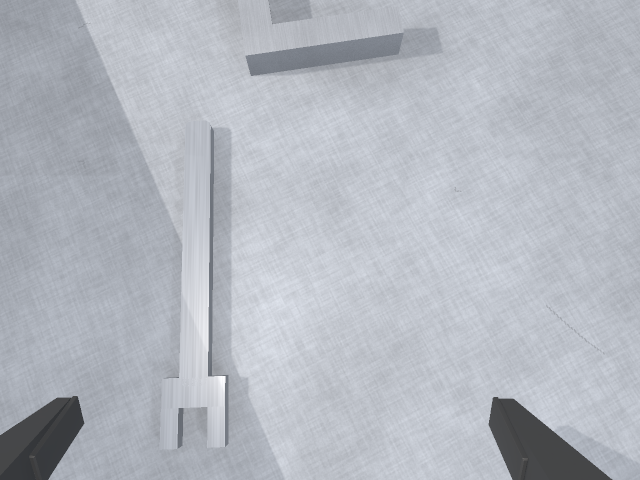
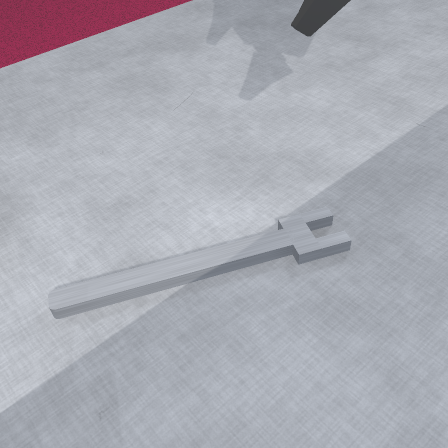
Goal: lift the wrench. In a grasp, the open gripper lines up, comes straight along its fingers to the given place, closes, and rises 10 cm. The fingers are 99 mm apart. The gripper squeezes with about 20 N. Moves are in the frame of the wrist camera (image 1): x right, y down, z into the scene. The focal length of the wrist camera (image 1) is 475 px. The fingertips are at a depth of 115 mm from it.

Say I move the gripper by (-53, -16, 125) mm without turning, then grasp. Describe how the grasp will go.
It's held firmly, and lifts cleanly.

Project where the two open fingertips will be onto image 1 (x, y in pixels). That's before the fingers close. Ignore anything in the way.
(100, 289) and (295, 289)

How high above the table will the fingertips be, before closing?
8 mm
